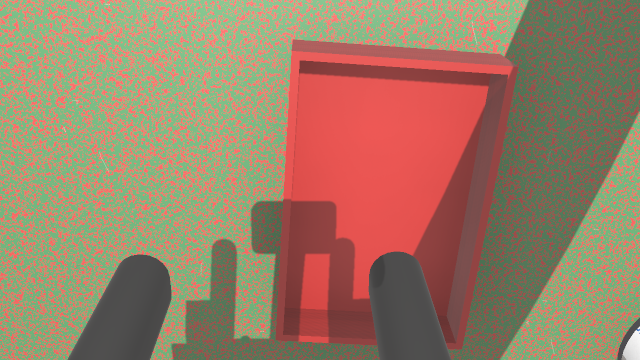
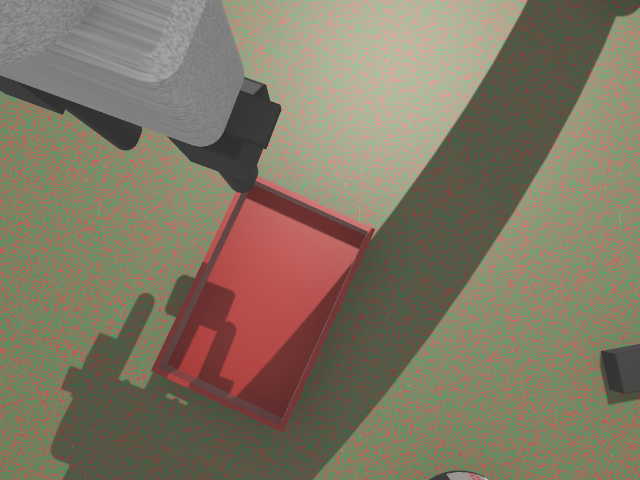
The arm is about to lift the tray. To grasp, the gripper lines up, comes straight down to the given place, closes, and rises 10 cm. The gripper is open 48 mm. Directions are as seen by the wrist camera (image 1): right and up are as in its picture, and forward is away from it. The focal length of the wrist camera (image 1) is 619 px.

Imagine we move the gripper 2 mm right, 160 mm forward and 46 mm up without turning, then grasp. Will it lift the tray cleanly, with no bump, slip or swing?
Yes.
